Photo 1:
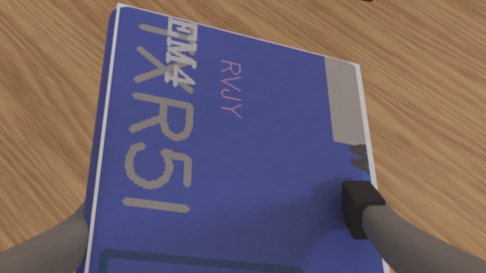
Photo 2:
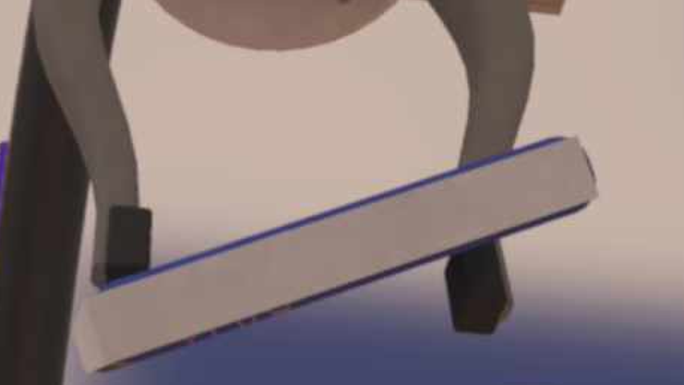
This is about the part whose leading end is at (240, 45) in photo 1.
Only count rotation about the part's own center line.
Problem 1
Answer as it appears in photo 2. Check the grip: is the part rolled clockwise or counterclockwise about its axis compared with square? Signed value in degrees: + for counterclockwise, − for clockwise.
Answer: 23
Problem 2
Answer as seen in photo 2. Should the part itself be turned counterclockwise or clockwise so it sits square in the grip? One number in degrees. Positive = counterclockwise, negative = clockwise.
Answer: -23
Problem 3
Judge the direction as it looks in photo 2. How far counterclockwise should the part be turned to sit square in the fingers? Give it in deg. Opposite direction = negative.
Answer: -23
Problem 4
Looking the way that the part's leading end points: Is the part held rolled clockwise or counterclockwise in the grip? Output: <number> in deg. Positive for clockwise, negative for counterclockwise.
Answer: 23
